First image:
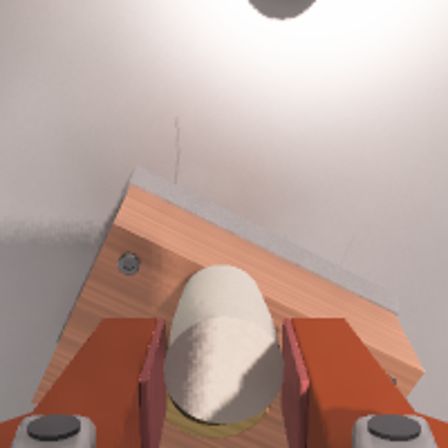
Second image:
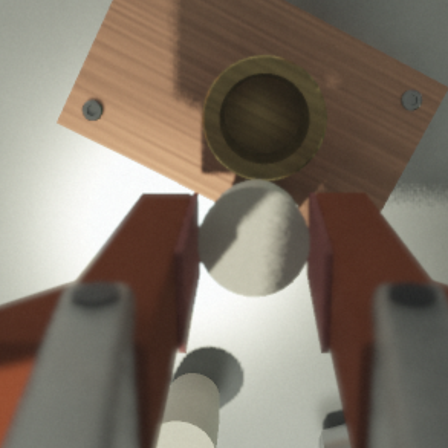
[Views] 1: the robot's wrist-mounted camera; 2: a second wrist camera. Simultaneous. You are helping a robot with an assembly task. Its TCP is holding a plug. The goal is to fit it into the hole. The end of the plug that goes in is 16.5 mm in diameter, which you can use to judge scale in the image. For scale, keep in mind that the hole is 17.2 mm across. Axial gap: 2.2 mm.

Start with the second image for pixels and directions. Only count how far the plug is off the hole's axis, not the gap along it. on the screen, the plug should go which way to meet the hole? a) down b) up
b
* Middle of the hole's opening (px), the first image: [213, 386]
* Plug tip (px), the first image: [221, 302]
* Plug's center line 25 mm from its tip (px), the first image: [224, 371]
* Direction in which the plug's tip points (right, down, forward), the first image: [-0.02, -0.44, 0.90]
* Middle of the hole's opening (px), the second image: [264, 119]
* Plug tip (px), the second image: [256, 215]
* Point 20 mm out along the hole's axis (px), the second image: [266, 123]
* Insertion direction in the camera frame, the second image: [0.00, -0.16, 0.99]
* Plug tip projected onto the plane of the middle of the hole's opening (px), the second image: [256, 213]
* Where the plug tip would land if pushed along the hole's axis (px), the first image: [221, 297]
